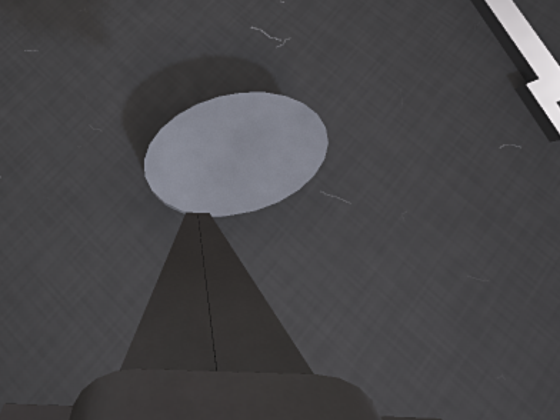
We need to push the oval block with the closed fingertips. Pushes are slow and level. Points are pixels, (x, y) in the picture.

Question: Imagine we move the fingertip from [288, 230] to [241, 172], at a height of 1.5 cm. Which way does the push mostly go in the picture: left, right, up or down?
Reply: up

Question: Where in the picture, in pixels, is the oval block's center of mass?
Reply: [231, 156]

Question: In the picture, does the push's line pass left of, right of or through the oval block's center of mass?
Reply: Through it

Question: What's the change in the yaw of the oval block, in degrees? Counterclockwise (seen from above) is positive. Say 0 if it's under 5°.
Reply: 0
